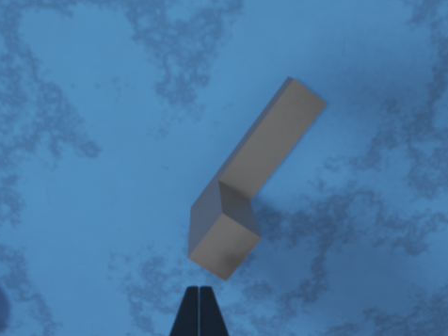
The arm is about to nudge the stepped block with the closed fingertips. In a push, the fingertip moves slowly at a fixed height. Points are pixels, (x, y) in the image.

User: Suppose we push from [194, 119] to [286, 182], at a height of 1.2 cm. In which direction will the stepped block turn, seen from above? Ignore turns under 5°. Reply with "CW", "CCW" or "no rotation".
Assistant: CW

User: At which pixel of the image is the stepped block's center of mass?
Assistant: [239, 189]

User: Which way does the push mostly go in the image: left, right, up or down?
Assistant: right
